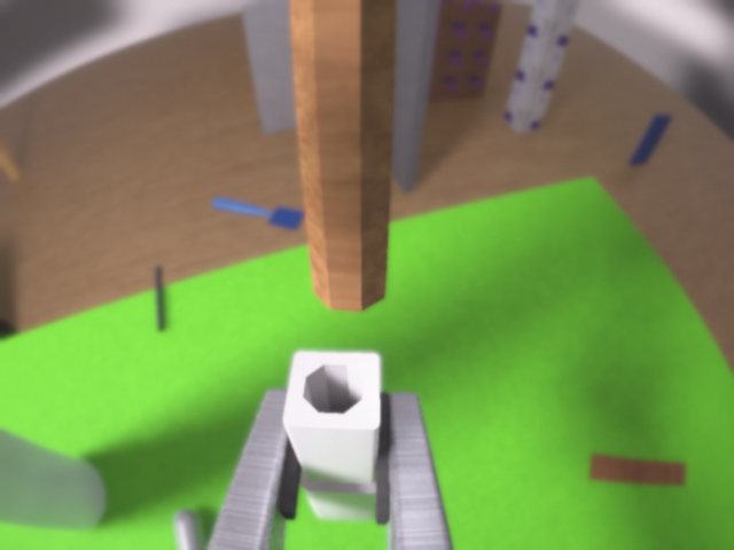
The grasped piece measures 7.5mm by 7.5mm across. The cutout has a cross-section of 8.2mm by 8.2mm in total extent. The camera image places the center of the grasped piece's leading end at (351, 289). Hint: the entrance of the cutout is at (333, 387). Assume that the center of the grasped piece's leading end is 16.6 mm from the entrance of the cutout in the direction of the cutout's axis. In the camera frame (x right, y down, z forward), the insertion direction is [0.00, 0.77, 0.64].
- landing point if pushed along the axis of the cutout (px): (354, 376)
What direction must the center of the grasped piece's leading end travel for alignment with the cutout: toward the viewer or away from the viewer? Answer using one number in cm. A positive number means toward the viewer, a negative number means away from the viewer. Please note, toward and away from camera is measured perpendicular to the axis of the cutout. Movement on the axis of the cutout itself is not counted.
0.16
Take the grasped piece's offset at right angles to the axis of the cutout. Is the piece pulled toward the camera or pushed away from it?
pushed
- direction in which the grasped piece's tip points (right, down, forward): [0.00, 0.77, 0.64]
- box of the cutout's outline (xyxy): [303, 364, 363, 413]
